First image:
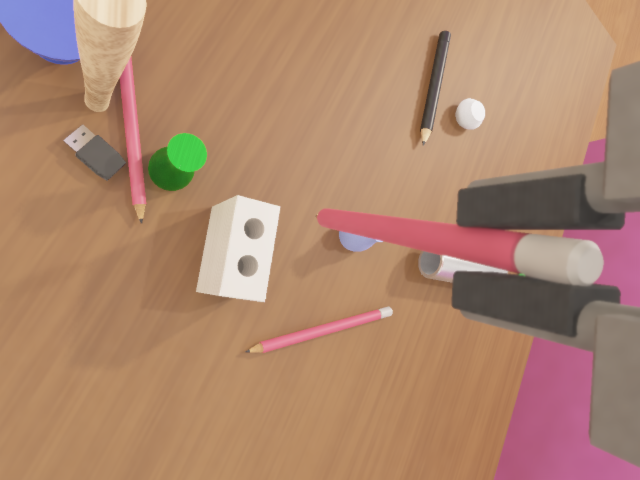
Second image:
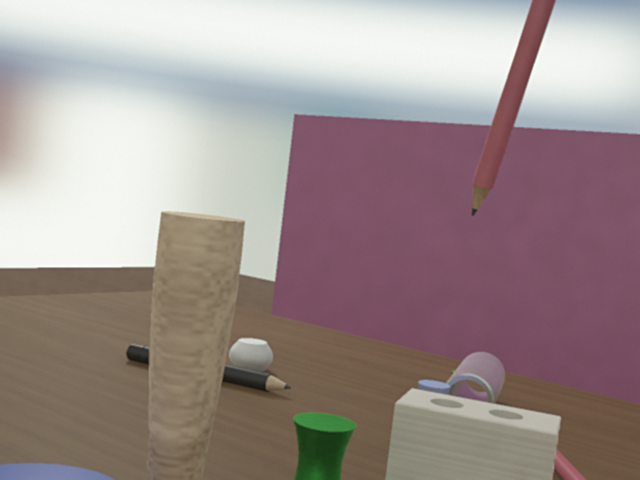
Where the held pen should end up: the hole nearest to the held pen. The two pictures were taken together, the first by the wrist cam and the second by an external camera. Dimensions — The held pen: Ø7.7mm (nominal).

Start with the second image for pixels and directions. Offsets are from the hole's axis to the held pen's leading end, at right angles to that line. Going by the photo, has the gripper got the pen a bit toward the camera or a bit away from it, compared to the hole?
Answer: A bit away from the camera, 1 mm.
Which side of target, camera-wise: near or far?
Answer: Far.
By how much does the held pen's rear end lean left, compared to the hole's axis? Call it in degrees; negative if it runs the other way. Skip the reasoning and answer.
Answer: -11
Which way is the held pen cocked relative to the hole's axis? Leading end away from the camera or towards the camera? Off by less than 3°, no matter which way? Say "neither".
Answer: Away
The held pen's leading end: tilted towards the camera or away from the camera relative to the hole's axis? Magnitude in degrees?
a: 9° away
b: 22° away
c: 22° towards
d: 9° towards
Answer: a
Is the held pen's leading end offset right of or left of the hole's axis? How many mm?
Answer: 0 mm
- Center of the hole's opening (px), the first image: (254, 228)
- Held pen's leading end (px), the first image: (316, 216)
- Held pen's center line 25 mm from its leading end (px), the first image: (339, 220)
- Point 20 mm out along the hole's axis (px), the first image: (268, 225)
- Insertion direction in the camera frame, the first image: [-0.50, 0.06, 0.86]
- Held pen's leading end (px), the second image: (472, 215)
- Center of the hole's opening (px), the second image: (446, 403)
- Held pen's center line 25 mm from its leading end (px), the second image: (494, 149)
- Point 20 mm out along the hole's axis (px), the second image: (454, 349)
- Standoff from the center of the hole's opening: 69 mm
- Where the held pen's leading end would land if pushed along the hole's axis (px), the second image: (448, 402)
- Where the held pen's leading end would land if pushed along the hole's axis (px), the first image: (256, 229)
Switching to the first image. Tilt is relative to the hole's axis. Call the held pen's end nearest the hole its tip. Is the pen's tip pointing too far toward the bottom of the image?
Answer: No
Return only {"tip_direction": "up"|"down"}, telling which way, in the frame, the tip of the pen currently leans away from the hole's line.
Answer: {"tip_direction": "up"}
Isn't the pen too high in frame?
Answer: No
